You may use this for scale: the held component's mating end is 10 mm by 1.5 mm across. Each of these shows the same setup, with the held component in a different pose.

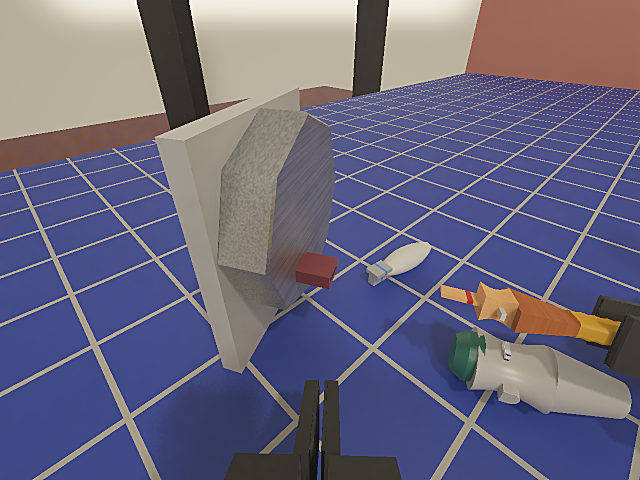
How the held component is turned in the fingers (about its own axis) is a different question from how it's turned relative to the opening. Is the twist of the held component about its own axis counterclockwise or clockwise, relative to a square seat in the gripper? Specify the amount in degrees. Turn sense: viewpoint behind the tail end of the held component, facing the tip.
counterclockwise, 2°

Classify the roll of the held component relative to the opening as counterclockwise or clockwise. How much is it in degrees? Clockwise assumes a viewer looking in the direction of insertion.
clockwise, 19°
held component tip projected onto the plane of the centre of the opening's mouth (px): [333, 268]
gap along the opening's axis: 48 mm

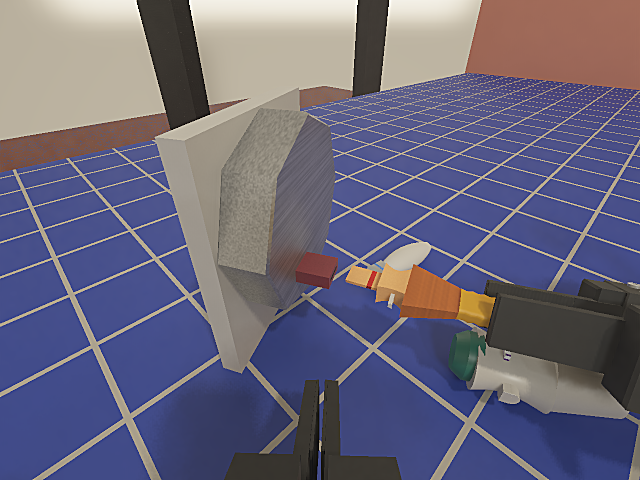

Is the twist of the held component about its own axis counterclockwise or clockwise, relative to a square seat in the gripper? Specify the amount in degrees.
counterclockwise, 30°

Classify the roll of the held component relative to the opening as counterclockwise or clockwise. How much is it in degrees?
counterclockwise, 6°
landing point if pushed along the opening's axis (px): [334, 270]
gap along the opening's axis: 7 mm

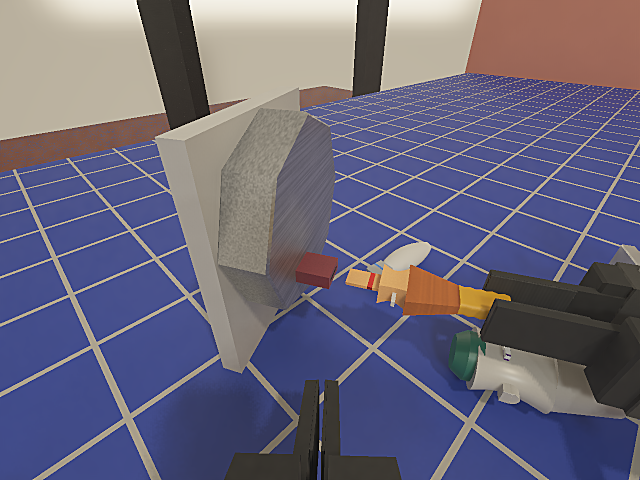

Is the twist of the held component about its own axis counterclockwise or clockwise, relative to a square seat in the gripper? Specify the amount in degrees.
0°

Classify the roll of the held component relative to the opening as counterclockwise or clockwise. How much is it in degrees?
0°
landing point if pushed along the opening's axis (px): [333, 273]
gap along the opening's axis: 7 mm

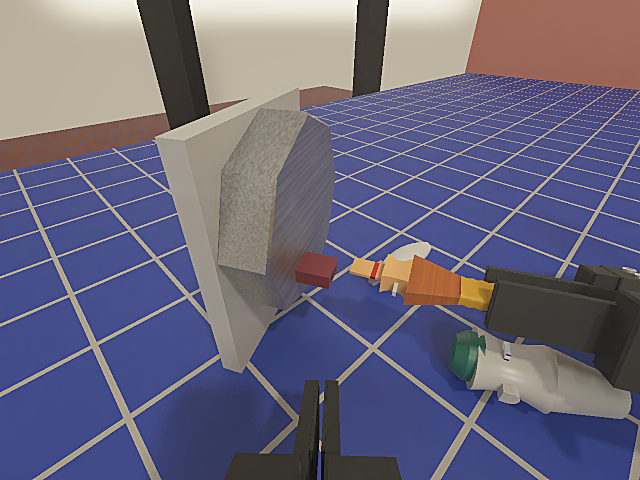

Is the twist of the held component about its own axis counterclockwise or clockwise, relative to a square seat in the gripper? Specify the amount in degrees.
counterclockwise, 25°

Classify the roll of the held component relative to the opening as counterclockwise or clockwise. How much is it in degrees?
counterclockwise, 5°
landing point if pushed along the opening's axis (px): [337, 262]
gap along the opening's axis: 7 mm

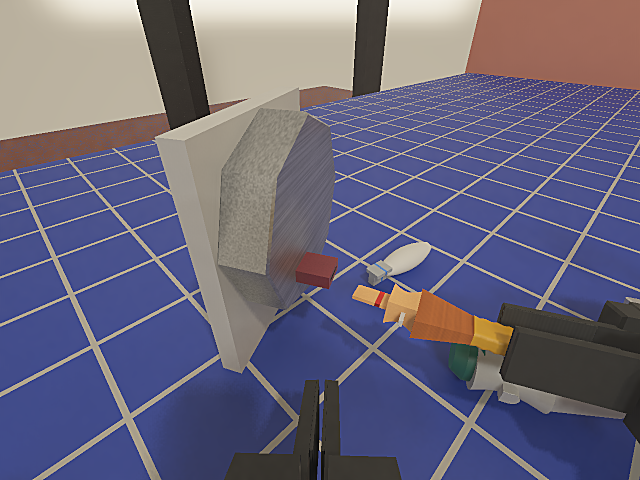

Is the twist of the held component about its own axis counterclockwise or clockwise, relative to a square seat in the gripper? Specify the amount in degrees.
counterclockwise, 7°

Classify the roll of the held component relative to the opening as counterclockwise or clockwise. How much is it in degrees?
clockwise, 11°
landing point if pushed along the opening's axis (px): [328, 285]
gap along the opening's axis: 12 mm

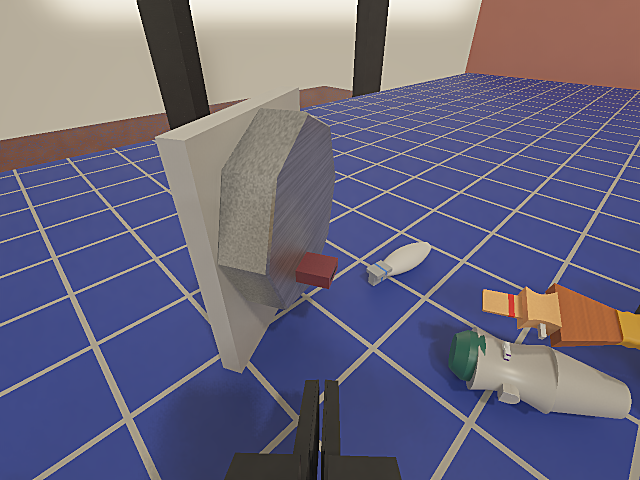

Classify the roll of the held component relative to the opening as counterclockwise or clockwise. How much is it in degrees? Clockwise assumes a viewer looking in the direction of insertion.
counterclockwise, 21°
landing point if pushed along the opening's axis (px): [336, 269]
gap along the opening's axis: 66 mm

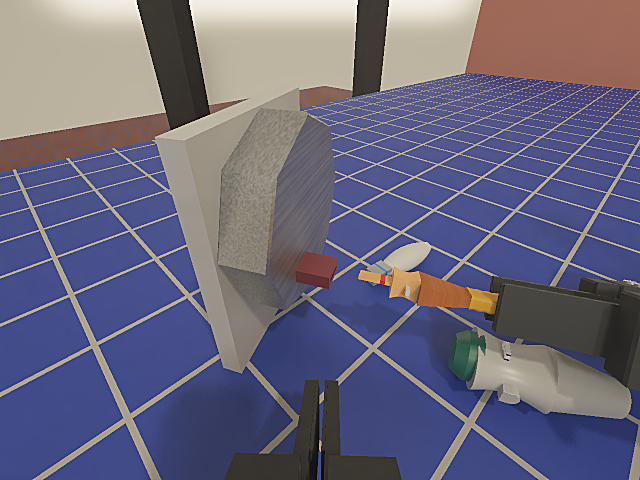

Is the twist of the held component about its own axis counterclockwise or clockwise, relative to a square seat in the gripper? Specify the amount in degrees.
counterclockwise, 7°

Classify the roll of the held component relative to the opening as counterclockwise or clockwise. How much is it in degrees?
clockwise, 23°
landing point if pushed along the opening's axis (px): [335, 269]
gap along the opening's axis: 12 mm

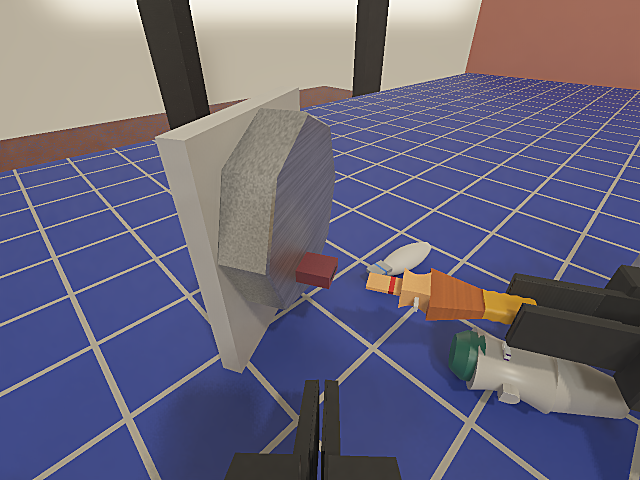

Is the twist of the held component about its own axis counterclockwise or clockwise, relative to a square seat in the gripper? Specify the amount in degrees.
0°

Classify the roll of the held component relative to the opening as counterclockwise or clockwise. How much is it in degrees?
0°
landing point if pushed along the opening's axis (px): [333, 273]
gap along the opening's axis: 16 mm
